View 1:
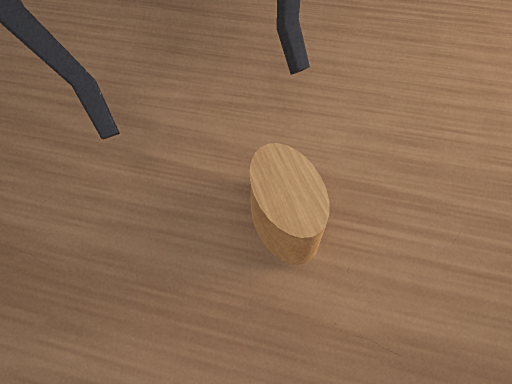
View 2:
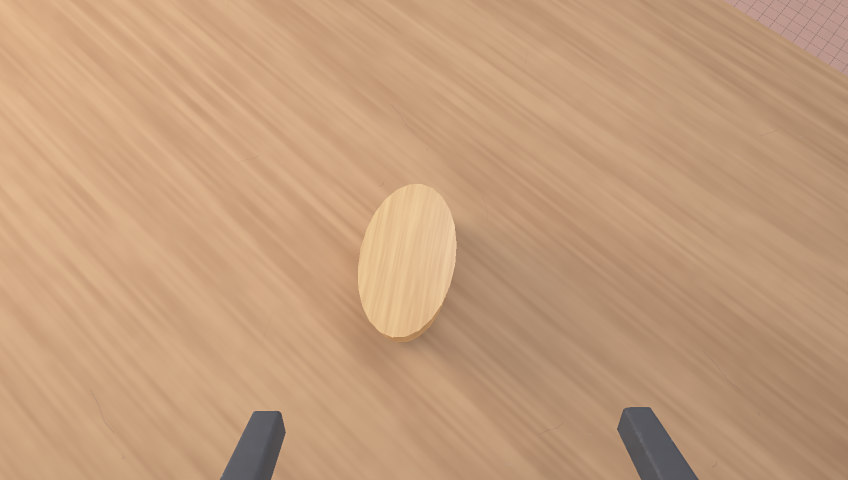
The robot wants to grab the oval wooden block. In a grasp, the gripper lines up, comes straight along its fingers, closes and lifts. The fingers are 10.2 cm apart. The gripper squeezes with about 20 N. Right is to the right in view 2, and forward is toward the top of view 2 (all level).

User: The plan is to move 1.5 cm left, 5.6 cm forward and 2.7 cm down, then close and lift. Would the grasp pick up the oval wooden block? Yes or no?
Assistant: Yes
